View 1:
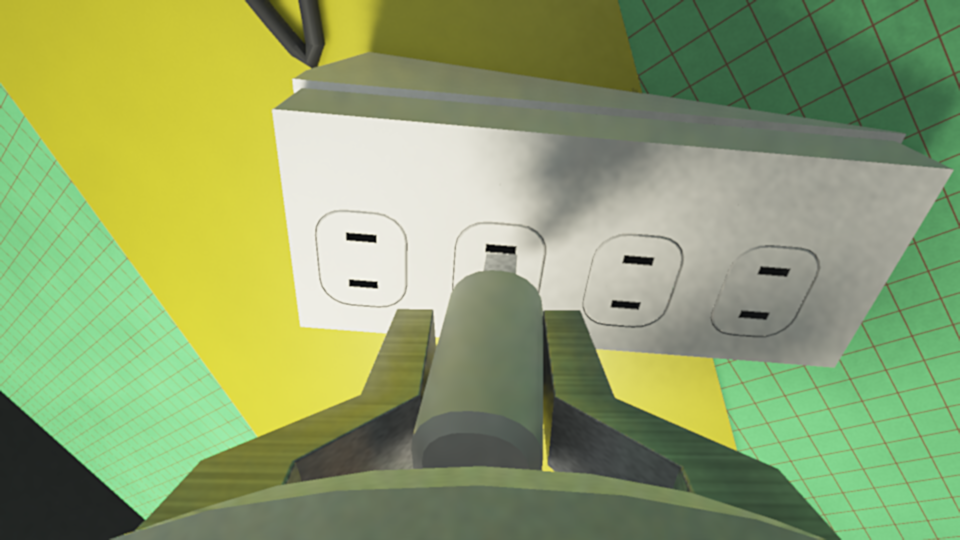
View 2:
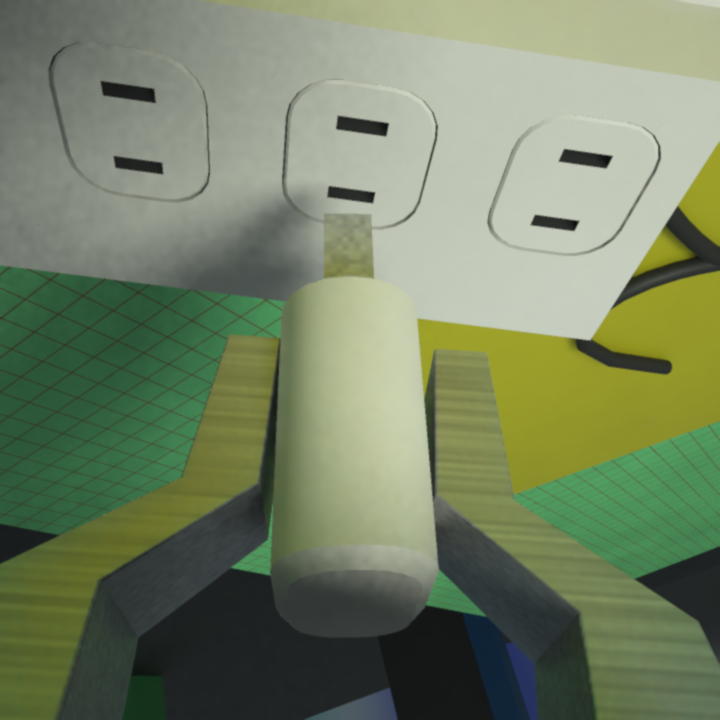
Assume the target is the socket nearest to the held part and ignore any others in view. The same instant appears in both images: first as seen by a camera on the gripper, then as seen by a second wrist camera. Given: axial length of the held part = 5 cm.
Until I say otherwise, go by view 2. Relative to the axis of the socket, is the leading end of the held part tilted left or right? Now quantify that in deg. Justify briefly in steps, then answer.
Leading end at (346, 248)
50 mm back along its center line: (353, 605)
If it were straight, that would be at (314, 602)
The difference has a component of 39.2 px right
At about 9.68 px/mm, that's 39.2 / 9.68 = 4.0 mm
Its rear end leans asin(4.0 / 50) = 5° that way, so its leading end points left
=> 5° left
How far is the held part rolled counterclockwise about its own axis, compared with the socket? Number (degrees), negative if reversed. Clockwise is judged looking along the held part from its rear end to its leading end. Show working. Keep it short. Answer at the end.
Across its leading end, its midline runs from (323, 248) to (368, 248)
Matched to the socket, that would run from (323, 246) to (368, 249)
So it's rolled about 5° counterclockwise
=> +5
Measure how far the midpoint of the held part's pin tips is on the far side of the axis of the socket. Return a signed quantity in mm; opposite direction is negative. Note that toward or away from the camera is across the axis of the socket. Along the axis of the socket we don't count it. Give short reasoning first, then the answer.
View 2: leading end at (346, 248), socket at (356, 162)
View 1: leading end at (501, 282), socket at (498, 272)
Let g be the gap along the axis, d the offset away from view 2's camera, and s the offset to the right in view 2
s ≈ -0.4 mm
In view 2 it looks 11.9 mm out along the axis: 0.64 g + 0.76 d = 11.9
In view 1 it looks 2.1 mm out along the axis: 0.54 g - 0.84 d - 0.05 s = 2.1
Solving: g = 12.2 mm, d = 5.4 mm
=> +5.4
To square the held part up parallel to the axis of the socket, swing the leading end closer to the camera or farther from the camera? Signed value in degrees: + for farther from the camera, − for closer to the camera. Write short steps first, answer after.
If it were straight, the held part would be seen about 46° from end-on
It's seen about 47° from end-on
Its rear end leans 47 - 46 = 1° farther from the camera, so its leading end points closer to the camera
=> +1
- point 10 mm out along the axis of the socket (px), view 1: (498, 296)
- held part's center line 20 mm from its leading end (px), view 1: (493, 343)
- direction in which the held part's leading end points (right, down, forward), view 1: [0.10, -0.52, 0.85]
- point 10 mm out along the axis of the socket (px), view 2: (352, 210)
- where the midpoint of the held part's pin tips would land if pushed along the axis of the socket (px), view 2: (351, 189)
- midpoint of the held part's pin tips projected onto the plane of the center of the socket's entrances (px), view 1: (500, 253)
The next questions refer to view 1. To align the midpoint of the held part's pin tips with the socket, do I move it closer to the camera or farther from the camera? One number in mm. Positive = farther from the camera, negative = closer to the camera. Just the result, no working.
+5.2
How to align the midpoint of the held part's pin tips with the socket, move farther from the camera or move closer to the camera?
farther
